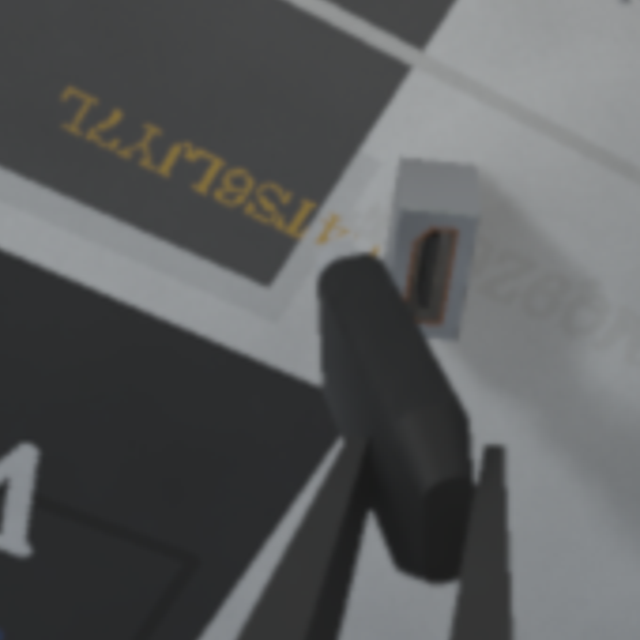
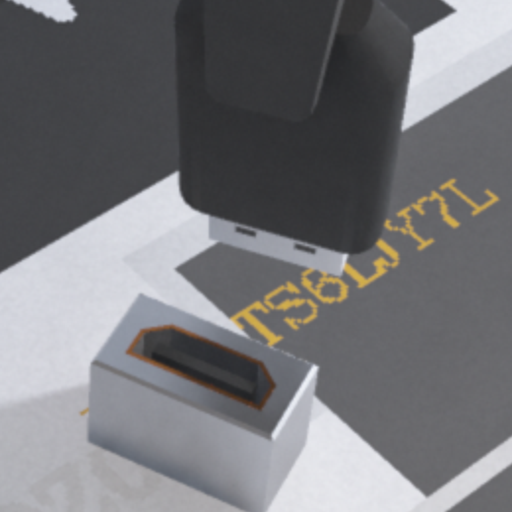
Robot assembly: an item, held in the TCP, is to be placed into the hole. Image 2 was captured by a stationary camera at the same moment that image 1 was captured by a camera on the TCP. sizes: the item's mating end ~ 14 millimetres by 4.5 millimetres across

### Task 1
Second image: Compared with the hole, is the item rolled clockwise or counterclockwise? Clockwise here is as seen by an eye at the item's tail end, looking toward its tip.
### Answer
counterclockwise
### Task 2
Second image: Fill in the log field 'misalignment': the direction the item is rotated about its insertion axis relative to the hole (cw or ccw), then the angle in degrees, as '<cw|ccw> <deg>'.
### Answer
ccw 8.7
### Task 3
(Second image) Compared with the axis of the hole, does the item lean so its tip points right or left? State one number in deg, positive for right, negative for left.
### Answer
2.0
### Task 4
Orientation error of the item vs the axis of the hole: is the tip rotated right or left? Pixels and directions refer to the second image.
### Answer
right
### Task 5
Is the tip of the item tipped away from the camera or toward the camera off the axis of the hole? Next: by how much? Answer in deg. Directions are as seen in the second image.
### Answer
16.7 degrees away
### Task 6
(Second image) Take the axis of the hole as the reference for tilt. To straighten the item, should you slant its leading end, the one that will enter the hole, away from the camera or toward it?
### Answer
toward
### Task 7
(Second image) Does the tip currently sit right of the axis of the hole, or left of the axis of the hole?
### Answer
right
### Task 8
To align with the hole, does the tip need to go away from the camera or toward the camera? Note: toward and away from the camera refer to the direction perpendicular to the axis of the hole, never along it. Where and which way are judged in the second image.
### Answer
toward
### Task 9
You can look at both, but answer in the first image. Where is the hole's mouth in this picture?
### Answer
[429, 276]
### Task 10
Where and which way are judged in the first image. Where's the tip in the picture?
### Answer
[334, 288]
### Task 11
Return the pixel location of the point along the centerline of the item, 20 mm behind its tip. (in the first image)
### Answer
[377, 379]
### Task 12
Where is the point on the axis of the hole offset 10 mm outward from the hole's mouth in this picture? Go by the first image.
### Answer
[430, 320]
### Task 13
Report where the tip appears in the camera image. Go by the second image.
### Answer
[280, 239]
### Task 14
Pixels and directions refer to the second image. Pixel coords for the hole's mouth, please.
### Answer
[204, 362]
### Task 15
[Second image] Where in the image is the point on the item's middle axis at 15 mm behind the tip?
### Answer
[285, 170]
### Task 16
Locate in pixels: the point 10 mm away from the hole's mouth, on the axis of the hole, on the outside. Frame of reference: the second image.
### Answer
[211, 297]
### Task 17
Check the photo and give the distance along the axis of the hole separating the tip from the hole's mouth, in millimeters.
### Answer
8
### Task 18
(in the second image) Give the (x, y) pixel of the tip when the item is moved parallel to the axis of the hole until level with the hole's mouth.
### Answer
[274, 289]
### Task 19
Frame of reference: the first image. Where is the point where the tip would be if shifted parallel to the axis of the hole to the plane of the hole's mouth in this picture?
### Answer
[337, 255]
